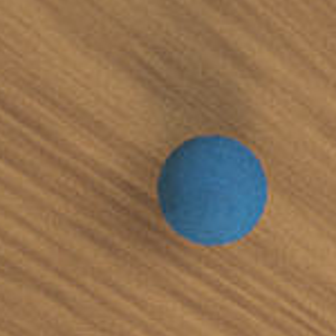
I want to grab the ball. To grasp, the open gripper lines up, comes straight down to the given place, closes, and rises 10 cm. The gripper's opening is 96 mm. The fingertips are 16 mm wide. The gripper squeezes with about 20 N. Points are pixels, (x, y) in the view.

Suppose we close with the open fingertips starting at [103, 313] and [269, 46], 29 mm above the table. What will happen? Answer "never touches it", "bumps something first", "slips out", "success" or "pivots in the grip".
slips out
